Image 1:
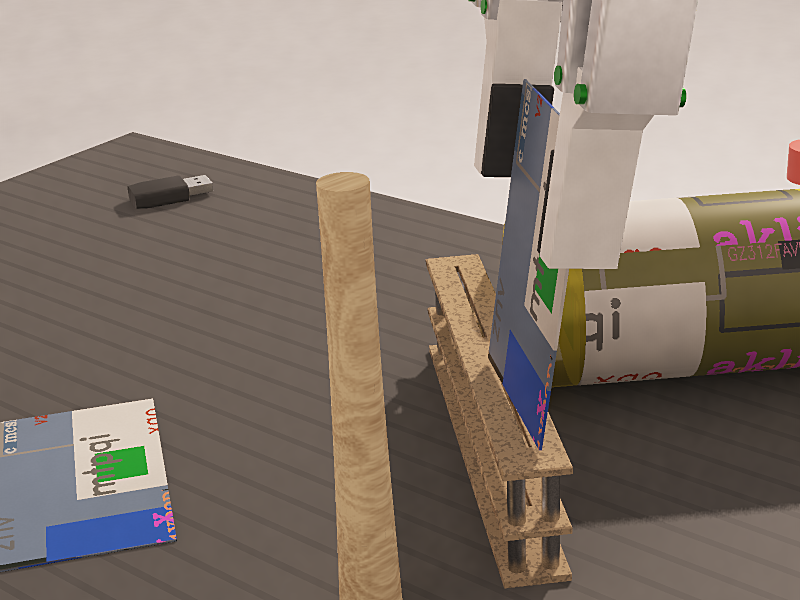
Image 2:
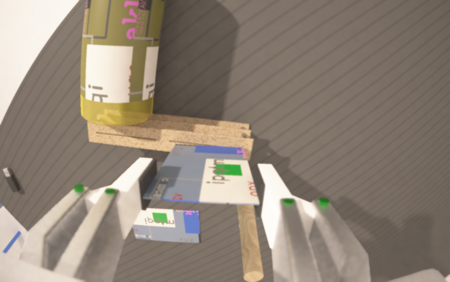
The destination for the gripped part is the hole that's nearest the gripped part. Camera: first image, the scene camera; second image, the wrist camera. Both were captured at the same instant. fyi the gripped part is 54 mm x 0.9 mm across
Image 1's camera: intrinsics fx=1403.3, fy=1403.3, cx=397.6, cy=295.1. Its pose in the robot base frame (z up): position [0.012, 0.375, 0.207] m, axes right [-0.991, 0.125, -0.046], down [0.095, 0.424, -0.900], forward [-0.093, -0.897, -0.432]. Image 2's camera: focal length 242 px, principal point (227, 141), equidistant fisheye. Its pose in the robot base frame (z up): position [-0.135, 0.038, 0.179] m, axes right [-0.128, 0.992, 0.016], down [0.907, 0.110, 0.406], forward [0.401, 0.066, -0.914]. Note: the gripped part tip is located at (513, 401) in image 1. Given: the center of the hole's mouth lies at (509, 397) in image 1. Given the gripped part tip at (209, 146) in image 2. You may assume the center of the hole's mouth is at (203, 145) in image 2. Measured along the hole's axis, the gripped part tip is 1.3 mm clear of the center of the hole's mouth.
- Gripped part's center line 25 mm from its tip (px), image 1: (524, 321)
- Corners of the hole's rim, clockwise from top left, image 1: (490, 355), (494, 354), (530, 444), (525, 445)
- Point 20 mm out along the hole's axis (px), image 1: (508, 335)
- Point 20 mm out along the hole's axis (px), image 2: (201, 156)
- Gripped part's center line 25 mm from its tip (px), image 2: (207, 157)
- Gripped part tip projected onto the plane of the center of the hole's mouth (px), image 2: (209, 145)
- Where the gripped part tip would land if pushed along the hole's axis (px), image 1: (513, 405)
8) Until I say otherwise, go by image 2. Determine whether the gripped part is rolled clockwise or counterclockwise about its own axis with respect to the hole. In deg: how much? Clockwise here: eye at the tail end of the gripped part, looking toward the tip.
4 degrees counterclockwise
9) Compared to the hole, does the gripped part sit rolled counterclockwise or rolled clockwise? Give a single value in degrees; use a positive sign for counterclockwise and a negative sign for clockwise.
+4
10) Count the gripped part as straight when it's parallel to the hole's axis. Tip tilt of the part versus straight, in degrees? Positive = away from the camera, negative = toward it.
+8°
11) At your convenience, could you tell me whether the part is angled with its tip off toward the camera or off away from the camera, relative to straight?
Away
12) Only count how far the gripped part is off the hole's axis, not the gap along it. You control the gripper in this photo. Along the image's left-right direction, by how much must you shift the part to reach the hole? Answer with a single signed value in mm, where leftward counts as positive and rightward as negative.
+4.9 mm
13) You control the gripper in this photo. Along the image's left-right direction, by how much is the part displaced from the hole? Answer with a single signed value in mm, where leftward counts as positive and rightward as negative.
-4.9 mm
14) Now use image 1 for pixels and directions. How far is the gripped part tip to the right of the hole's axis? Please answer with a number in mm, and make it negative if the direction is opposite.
+1.1
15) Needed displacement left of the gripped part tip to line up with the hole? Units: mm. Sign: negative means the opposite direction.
+1.1
